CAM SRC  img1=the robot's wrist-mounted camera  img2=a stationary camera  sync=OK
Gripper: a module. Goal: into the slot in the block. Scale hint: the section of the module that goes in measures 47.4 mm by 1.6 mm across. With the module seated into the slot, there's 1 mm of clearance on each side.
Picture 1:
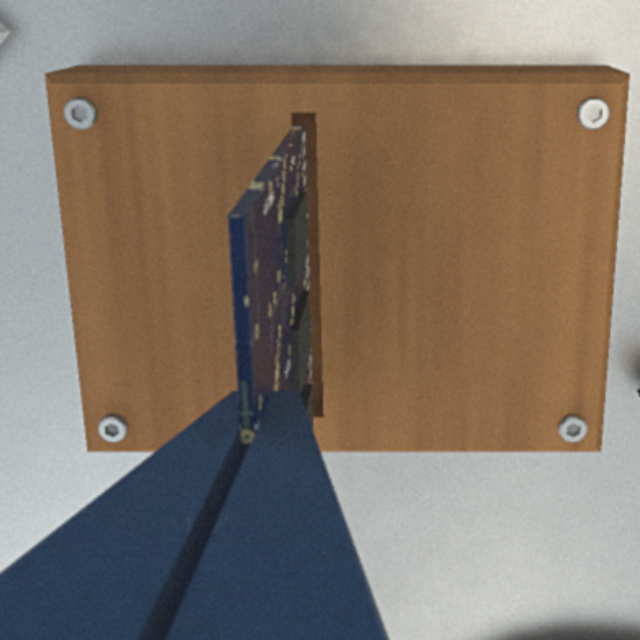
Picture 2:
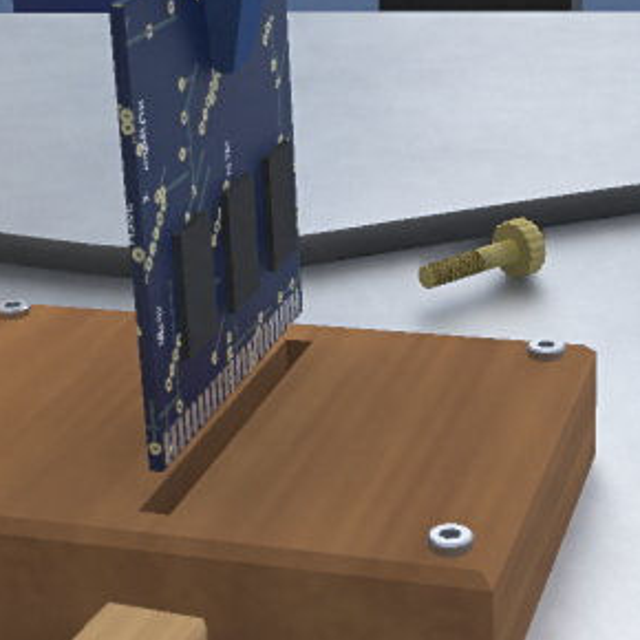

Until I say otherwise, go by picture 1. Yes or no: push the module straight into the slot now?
Yes. It's lined up and straight, so guide it straight in.
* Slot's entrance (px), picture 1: (308, 273)
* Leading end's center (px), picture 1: (304, 283)
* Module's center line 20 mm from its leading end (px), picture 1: (288, 336)
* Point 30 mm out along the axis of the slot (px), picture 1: (283, 354)
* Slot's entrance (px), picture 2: (234, 417)
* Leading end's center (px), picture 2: (233, 384)
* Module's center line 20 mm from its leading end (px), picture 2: (222, 222)
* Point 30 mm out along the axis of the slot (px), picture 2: (217, 173)
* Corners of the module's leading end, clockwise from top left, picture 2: (290, 313), (301, 313), (165, 471), (151, 470)
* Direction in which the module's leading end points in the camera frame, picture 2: [0.05, 0.93, 0.35]
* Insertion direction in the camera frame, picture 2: [0.05, 0.93, 0.35]
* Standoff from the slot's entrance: 0.0043 m
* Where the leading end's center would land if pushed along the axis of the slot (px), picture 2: (236, 417)
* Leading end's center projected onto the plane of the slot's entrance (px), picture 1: (307, 273)
